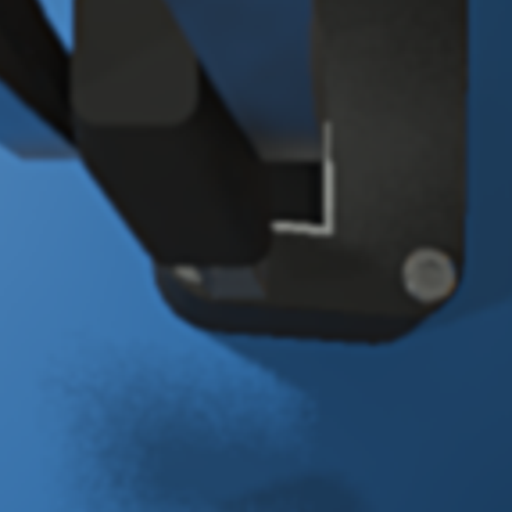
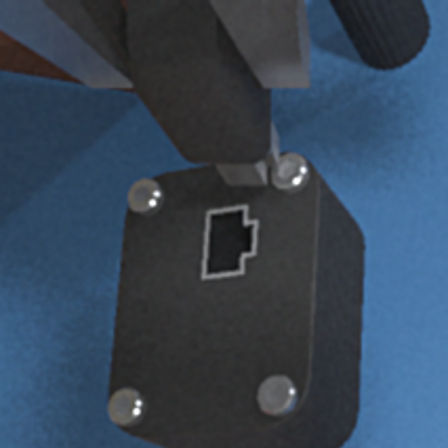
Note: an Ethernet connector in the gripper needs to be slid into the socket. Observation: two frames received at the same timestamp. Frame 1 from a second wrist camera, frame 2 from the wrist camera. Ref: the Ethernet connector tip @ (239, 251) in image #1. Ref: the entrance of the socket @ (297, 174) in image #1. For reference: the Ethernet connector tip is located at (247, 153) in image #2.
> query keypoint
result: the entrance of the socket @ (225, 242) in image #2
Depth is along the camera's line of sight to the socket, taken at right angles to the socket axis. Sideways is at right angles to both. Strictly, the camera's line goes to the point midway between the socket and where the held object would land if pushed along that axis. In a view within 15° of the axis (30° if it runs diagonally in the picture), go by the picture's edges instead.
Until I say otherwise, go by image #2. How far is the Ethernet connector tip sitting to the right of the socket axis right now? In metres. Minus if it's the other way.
0.014
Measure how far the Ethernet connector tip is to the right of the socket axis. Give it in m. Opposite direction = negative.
0.014
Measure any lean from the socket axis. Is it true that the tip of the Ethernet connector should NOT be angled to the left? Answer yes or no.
yes
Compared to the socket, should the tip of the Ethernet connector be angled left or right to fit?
Right.
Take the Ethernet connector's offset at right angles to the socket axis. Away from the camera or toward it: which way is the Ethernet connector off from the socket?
away
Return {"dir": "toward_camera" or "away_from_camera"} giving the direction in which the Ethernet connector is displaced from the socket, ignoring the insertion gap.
{"dir": "away_from_camera"}
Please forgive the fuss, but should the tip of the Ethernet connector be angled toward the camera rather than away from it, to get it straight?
Yes
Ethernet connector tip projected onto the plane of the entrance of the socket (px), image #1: (235, 265)
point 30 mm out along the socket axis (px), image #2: (115, 145)
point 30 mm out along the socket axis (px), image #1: (332, 86)
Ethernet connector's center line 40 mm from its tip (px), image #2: (172, 11)
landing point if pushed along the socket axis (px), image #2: (268, 176)
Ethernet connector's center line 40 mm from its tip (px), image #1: (134, 51)
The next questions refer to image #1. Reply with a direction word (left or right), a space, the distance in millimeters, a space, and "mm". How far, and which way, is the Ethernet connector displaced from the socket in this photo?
left 3 mm
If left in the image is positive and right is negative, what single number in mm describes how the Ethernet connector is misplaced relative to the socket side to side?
+3 mm
